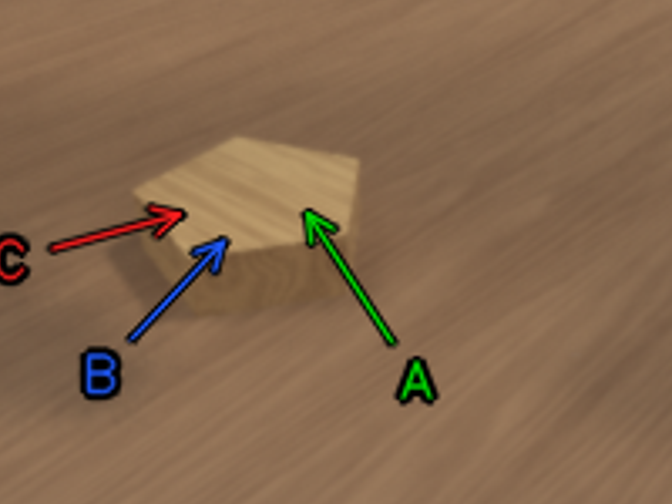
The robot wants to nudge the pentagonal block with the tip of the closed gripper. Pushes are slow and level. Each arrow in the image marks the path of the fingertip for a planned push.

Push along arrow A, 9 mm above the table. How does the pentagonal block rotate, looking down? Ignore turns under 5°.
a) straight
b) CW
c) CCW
c
